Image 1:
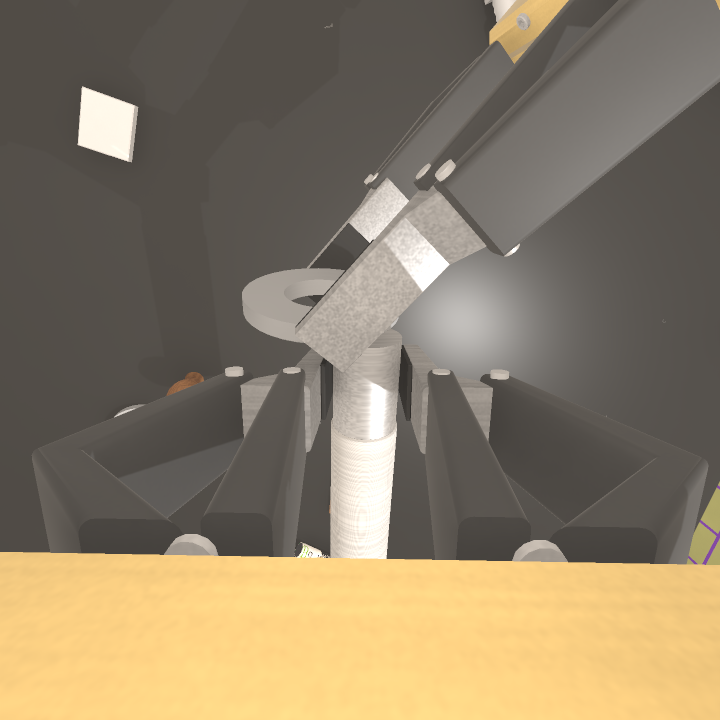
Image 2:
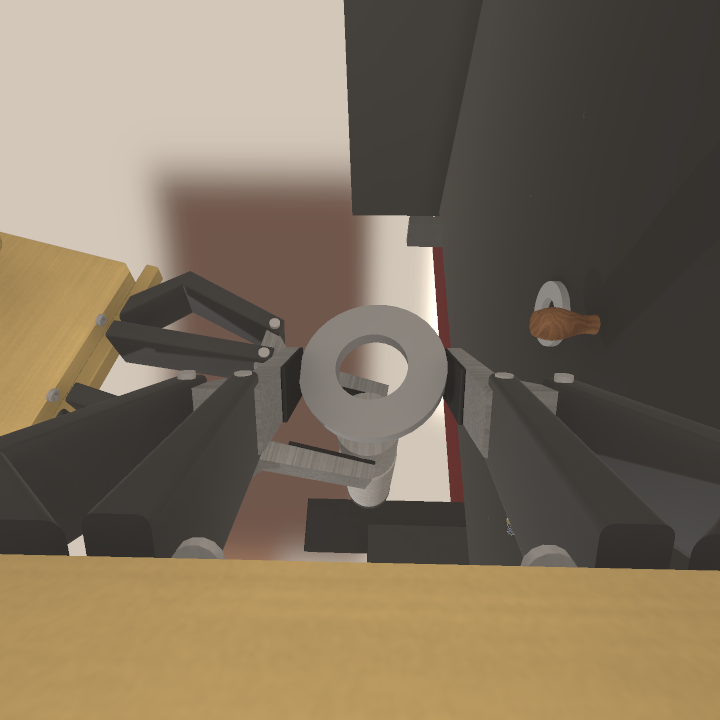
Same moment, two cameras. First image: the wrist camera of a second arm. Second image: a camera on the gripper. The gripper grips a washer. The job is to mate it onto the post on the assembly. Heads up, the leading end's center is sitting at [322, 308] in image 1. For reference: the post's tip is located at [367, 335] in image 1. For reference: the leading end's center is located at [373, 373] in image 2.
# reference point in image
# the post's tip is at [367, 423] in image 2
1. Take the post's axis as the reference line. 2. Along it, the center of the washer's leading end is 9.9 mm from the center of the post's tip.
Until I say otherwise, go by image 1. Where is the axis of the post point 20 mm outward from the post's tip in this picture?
[370, 282]
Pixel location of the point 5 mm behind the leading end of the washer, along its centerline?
[322, 295]
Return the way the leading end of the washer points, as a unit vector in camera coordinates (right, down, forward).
[-0.06, 0.86, 0.50]
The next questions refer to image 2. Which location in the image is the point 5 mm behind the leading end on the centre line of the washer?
[371, 367]
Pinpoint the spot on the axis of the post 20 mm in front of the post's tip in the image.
[367, 403]
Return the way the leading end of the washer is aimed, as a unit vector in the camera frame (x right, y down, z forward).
[0.15, 0.47, 0.87]
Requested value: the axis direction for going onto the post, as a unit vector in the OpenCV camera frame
[0.02, 0.48, 0.88]
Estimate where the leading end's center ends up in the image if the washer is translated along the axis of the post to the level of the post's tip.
[373, 384]
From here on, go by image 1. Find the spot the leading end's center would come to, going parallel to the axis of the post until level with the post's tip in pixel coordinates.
[322, 334]
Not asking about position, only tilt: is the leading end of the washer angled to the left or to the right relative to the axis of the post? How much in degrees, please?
Left, 1°
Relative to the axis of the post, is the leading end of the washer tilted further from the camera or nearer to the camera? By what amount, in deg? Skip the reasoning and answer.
Further, 7°
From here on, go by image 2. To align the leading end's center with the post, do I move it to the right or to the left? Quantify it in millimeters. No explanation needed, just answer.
Left, 2.2 mm
